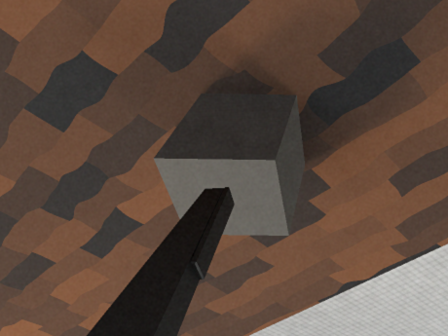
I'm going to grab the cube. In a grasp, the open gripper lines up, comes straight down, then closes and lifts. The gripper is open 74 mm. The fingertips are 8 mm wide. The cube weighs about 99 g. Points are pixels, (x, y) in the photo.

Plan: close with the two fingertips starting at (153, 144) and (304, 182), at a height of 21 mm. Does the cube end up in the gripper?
Yes
